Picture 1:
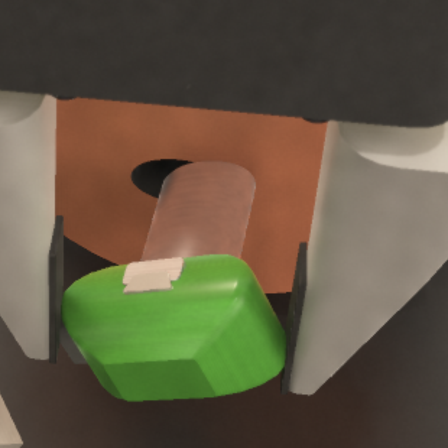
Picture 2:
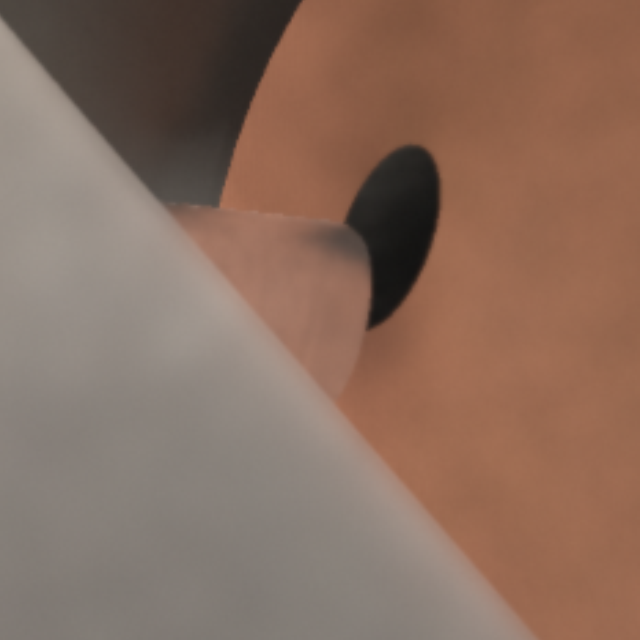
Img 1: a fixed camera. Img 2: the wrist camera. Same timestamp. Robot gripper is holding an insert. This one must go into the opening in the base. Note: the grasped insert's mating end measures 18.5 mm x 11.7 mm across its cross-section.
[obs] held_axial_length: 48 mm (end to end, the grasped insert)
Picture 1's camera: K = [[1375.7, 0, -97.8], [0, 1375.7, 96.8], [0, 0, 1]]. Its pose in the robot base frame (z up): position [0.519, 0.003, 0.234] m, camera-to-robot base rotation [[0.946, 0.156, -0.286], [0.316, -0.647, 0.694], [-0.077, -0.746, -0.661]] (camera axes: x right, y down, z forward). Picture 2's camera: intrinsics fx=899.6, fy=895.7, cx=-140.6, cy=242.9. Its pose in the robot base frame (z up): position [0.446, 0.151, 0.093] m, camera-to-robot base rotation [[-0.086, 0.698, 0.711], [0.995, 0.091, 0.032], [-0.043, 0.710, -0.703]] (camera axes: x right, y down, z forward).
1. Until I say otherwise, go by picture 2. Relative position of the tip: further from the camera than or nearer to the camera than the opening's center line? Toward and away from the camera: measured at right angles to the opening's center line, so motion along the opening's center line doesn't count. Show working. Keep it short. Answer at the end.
Picture 2: tip at (324, 327), opening at (380, 242)
Picture 1: tip at (209, 182), opening at (178, 181)
Let g be the gap along the axis, d the offset away from picture 2's camera, and s the offset downward in picture 2
s ≈ 7.4 mm
In picture 2 it looks 3.8 mm out along the axis: 0.88 g + 0.48 d - 0.02 s = 3.8
In picture 1 it looks 5.7 mm across the axis (right is positive): 0.76 d + 0.65 s = 5.7
Solving: g = 3.8 mm, d = 1.2 mm
=> further
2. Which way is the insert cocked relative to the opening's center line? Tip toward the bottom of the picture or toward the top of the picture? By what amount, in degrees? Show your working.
Tip at (324, 327)
10 mm back along its center line: (208, 314)
If it were straight, that would be at (205, 322)
The difference has a component of 8.6 px toward the top of the picture
At about 11.77 px/mm, that's 8.6 / 11.77 = 0.7 mm
Its rear end leans asin(0.7 / 10) = 4° that way, so its tip points toward the bottom of the picture
=> 4 degrees down
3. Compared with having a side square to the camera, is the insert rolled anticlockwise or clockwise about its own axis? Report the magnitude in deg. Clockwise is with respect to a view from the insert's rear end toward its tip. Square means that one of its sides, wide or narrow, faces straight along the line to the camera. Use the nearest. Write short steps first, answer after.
Across its tip, its midline runs from (295, 415) to (355, 232)
Square to the camera, that would run from (314, 429) to (333, 226)
So it's rolled about 22° clockwise
=> 22 degrees clockwise
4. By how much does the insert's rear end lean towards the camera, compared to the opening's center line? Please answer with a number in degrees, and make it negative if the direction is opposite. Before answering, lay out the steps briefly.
If it were straight, the insert would be seen about 64° from end-on
It's seen about 61° from end-on
Its rear end leans 64 - 61 = 3° nearer to the camera, so its tip points further from the camera
=> 3
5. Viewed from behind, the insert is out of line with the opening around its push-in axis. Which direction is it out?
Counterclockwise
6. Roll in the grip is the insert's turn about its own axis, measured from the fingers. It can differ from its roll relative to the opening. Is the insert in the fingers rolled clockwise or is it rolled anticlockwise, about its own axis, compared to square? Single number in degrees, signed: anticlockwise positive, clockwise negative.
25
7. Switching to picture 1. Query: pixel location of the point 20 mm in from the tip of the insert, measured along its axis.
(189, 259)
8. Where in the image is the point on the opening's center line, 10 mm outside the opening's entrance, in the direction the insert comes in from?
(173, 218)
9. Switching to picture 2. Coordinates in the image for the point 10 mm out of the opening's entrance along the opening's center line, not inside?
(260, 237)
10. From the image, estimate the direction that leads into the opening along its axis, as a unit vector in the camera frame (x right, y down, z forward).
[1.00, 0.04, -0.02]
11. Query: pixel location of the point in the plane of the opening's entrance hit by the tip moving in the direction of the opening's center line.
(371, 329)
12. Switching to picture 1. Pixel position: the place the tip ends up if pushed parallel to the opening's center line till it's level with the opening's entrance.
(211, 168)
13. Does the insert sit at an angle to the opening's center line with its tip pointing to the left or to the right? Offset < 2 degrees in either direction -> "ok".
right
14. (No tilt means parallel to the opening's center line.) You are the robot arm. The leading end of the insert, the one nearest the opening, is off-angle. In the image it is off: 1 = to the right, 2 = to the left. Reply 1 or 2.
1
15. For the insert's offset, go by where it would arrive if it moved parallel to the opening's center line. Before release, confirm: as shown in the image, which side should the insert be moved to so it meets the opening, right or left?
Left
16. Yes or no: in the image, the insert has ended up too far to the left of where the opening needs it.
No
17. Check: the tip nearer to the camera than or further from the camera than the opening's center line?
nearer
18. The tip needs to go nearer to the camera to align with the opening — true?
no
